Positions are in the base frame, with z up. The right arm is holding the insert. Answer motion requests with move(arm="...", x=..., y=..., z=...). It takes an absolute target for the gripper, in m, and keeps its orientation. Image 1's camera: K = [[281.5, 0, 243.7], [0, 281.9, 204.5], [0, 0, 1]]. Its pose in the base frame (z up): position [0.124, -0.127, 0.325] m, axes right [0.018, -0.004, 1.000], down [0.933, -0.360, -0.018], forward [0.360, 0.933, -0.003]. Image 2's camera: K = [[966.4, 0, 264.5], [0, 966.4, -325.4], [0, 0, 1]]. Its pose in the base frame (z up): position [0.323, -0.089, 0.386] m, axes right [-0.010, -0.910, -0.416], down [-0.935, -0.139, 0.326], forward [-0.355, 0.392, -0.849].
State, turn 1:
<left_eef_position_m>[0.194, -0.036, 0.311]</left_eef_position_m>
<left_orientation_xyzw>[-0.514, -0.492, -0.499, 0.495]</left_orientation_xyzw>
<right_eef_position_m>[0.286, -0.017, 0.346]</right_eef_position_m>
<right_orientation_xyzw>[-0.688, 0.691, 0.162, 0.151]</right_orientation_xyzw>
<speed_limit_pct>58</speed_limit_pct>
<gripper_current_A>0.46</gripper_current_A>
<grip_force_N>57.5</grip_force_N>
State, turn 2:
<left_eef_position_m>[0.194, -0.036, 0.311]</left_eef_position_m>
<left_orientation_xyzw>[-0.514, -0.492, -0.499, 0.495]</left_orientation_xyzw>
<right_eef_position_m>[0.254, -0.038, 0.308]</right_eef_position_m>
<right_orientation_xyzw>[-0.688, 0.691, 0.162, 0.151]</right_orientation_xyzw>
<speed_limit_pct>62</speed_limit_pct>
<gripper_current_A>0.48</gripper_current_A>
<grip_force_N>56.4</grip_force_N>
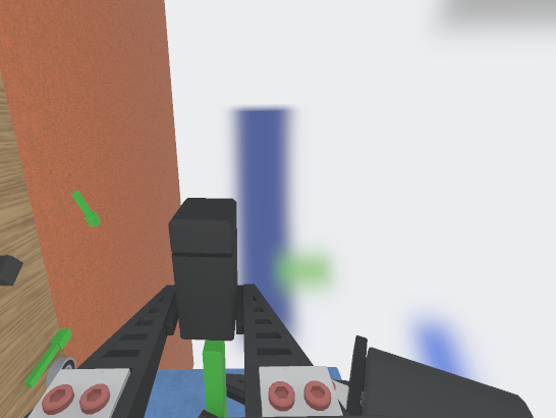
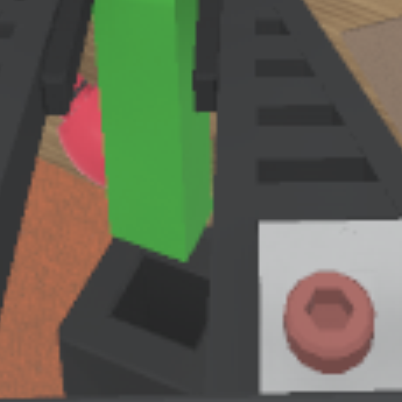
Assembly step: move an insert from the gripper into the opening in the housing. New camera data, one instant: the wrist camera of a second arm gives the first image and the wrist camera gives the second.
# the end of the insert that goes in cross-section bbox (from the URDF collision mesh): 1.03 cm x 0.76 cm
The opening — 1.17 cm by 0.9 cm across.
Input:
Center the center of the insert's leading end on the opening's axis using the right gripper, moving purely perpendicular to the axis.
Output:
move(arm="right", x=0.254, y=-0.038, z=0.308)
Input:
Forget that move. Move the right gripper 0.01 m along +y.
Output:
move(arm="right", x=0.254, y=-0.028, z=0.308)
